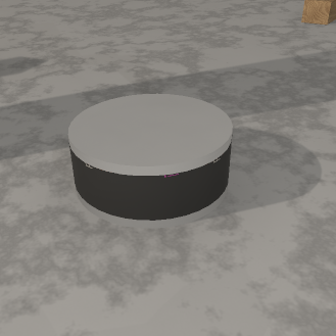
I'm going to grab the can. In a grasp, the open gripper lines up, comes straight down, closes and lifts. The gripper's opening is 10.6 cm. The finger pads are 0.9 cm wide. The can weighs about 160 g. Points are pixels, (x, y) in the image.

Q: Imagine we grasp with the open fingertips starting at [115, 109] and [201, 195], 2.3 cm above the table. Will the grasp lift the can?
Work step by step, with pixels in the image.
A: Way in: clear.
The fingers overlap it by 1.2 cm from their tips.
Width at the pads: 8.4 cm
Once gripped, the pads press on it head-on.
Weight: about 160 g
Center of mass: [149, 153], 0.1 cm horizontally from the middle of where it's gripped
The pads can hold that.
Answer: Yes
